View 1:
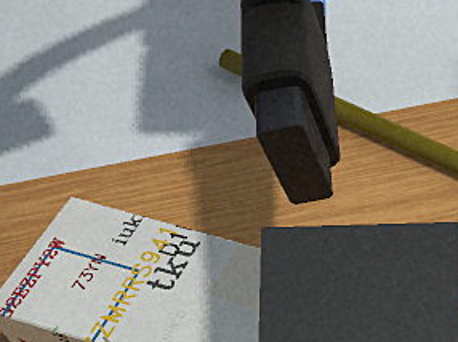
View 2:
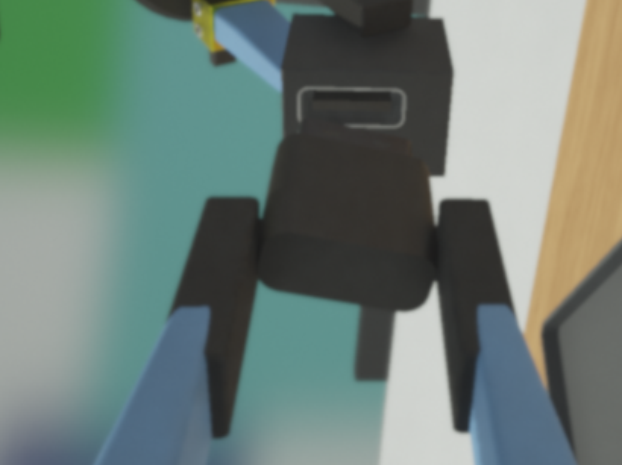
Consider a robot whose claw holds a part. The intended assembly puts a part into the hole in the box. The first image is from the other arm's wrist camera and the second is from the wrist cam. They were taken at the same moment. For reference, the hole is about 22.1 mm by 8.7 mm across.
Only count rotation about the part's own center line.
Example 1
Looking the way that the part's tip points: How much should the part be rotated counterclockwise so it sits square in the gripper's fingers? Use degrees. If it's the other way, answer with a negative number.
13
